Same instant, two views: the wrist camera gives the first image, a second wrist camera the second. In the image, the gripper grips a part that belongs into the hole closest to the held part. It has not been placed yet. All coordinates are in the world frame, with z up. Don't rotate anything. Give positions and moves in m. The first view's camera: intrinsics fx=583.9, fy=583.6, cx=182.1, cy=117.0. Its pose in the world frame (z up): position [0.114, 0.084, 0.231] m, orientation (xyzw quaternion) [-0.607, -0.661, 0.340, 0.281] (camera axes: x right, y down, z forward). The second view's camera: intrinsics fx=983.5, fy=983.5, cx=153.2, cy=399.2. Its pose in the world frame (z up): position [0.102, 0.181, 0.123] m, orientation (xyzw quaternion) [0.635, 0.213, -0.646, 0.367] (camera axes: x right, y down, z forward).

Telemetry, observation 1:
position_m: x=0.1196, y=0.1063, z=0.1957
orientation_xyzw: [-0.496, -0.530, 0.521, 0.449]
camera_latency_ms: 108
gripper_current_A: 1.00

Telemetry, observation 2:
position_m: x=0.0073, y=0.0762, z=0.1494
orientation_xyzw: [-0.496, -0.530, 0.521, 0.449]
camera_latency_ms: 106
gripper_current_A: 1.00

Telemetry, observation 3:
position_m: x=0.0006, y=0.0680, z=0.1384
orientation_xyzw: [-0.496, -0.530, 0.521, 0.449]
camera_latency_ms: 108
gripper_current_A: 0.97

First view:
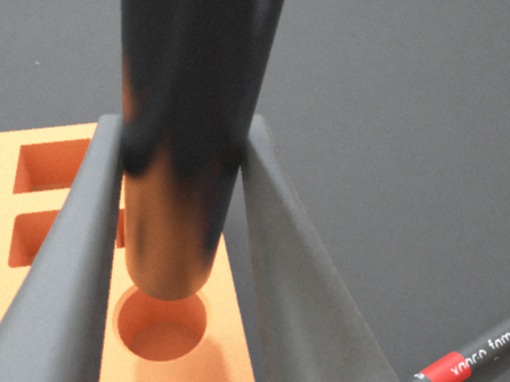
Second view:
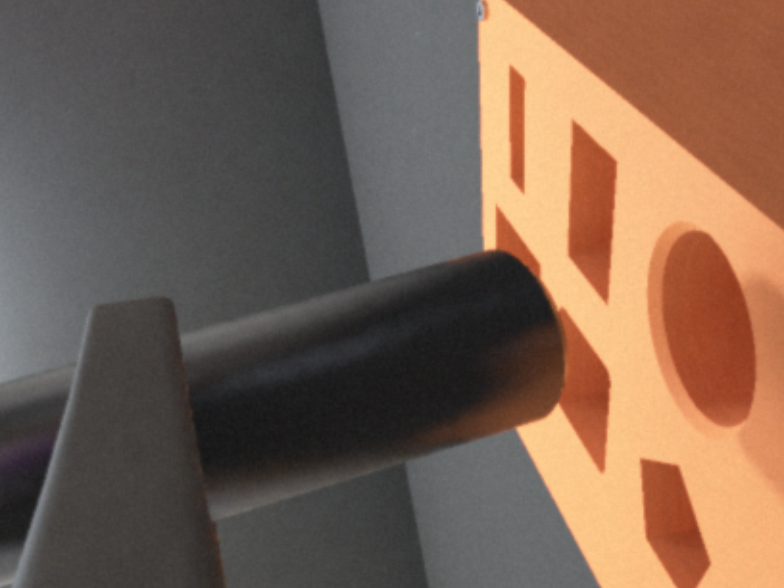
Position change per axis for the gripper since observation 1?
x=-0.1190, y=-0.0383, z=-0.0573

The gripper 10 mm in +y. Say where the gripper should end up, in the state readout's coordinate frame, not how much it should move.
x=0.0006, y=0.0780, z=0.1384

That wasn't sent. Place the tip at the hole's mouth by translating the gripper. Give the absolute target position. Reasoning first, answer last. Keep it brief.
Now at x=0.0006, y=0.0680, z=0.1384
Move by x=0.0036, y=-0.0035, z=-0.0261
x: 0.0006 + 0.0036 = 0.0042
y: 0.0680 - 0.0035 = 0.0645
z: 0.1384 - 0.0261 = 0.1123
So: x=0.0042, y=0.0645, z=0.1123
